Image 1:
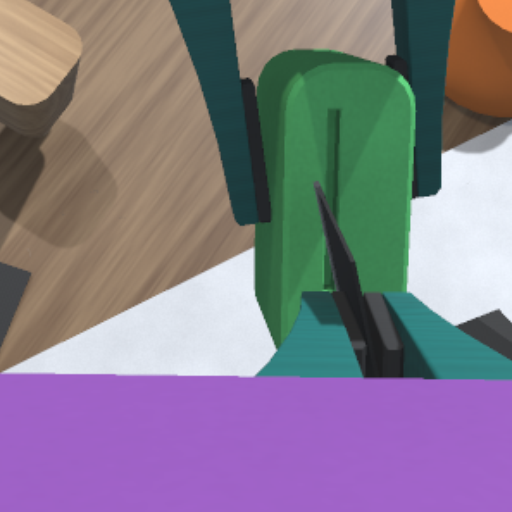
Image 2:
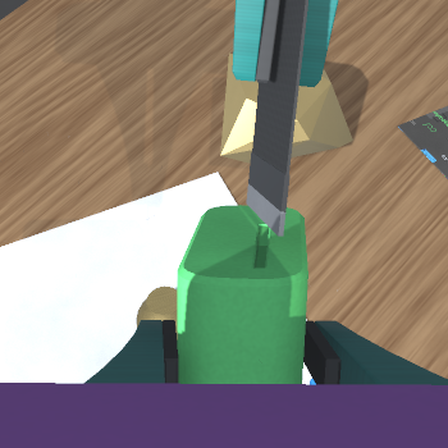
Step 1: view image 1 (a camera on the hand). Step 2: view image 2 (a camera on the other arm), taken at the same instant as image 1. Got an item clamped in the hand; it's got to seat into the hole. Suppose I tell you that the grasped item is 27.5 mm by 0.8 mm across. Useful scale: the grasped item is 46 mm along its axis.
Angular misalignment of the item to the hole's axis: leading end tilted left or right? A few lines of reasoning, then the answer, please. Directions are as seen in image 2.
Leading end at (263, 218)
30 mm back along its center line: (281, 41)
If it were straight, that would be at (269, 41)
The difference has a component of 12.0 px right
At about 6.09 px/mm, that's 12.0 / 6.09 = 2.0 mm
Its rear end leans asin(2.0 / 30) = 4° that way, so its leading end points left
Answer: left

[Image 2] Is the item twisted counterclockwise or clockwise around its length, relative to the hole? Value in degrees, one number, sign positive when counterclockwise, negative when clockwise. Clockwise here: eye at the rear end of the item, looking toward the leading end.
14

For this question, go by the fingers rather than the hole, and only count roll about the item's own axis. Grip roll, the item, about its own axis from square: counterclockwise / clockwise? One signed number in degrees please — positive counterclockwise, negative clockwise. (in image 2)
13

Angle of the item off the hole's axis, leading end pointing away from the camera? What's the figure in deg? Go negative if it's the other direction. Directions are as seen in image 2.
-2

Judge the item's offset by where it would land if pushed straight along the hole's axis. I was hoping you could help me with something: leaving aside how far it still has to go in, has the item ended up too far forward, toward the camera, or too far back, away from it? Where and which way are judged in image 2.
back

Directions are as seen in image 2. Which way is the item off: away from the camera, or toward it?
away

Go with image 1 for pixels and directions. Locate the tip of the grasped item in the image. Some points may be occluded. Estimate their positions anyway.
(333, 266)

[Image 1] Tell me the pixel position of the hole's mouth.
(332, 202)

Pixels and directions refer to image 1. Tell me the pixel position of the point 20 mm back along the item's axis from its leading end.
(349, 306)

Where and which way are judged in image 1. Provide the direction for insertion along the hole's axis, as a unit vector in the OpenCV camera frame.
[-0.06, -0.26, 0.97]

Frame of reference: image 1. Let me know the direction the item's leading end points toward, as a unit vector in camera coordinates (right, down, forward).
[0.01, -0.29, 0.96]

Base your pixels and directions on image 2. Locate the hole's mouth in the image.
(262, 244)

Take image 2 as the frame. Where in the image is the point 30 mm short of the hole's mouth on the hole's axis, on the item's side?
(269, 57)

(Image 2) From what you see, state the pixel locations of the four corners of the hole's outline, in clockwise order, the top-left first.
(259, 224), (269, 224), (265, 267), (253, 267)

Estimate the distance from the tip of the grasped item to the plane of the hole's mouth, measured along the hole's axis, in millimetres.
2.1

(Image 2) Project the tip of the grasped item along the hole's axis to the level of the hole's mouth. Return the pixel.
(262, 230)

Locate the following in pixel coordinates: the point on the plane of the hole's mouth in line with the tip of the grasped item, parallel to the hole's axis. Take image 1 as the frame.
(331, 263)
